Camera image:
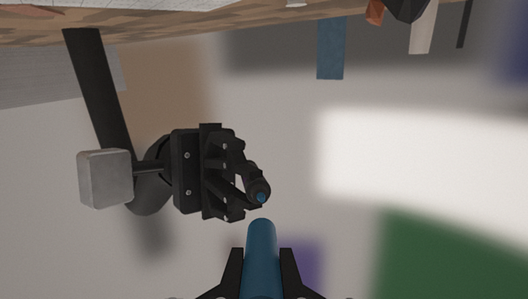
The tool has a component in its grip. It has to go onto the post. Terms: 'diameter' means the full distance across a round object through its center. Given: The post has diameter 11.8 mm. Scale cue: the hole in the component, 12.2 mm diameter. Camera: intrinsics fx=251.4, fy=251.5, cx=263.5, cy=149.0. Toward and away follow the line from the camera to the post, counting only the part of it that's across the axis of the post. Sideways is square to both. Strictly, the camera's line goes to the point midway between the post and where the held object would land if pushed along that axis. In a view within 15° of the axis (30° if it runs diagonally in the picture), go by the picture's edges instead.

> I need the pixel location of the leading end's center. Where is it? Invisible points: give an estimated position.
(261, 230)
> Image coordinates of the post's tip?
(262, 200)
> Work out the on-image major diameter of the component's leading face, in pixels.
28
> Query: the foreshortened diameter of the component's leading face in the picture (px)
26
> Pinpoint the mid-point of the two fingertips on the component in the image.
(261, 258)
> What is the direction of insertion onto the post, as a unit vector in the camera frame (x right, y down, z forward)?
[-0.16, -0.14, 0.98]
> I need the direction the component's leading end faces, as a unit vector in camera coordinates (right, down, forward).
[-0.01, -0.15, 0.99]
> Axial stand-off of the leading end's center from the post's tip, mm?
24.7 mm
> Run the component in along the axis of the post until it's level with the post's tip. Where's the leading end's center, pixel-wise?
(255, 212)
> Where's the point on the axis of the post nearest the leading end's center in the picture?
(269, 215)
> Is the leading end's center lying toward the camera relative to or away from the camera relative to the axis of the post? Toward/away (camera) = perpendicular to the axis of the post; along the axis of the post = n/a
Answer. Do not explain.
away
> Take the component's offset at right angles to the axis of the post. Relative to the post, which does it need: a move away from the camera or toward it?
toward
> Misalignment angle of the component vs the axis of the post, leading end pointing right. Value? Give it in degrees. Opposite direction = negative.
9
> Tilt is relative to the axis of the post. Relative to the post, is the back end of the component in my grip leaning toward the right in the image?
No
